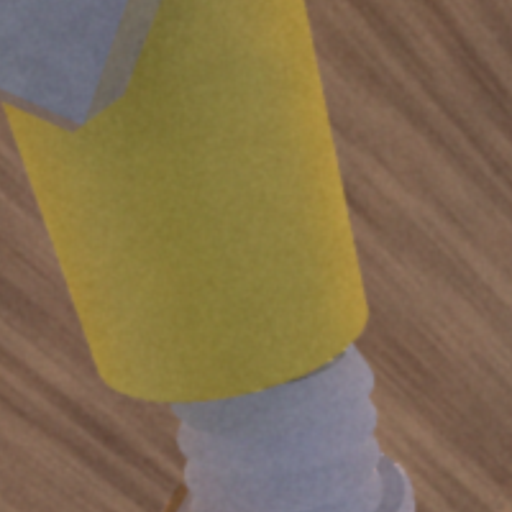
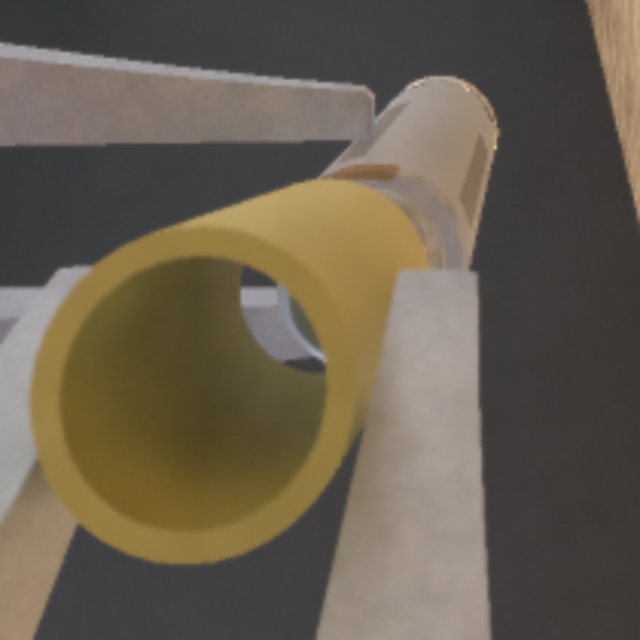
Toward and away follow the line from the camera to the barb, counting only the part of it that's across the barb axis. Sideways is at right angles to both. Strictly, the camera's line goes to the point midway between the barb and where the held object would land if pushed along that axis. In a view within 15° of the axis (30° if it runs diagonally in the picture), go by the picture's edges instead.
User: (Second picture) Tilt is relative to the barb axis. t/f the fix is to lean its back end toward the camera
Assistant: false
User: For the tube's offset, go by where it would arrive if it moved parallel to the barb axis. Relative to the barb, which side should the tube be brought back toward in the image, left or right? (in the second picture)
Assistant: Right
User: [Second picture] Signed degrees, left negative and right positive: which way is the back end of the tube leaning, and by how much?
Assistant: -4°
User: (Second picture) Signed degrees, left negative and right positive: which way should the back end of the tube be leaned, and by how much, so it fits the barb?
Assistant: +4°
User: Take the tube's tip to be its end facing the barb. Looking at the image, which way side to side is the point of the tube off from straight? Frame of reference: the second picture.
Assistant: Right
